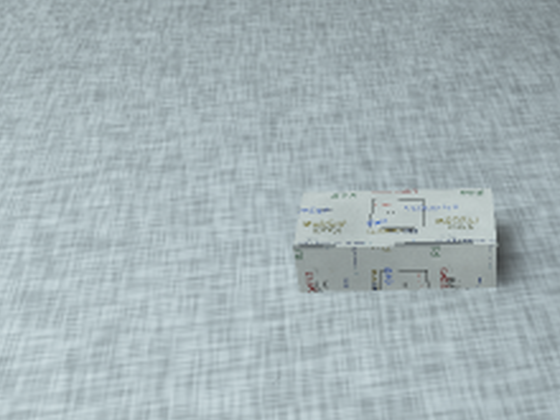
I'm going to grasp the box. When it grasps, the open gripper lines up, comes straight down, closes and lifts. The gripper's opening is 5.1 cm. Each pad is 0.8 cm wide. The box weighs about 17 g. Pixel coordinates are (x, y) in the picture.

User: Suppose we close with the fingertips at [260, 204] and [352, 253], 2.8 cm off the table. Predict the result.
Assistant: The fingers miss it, and close on air.
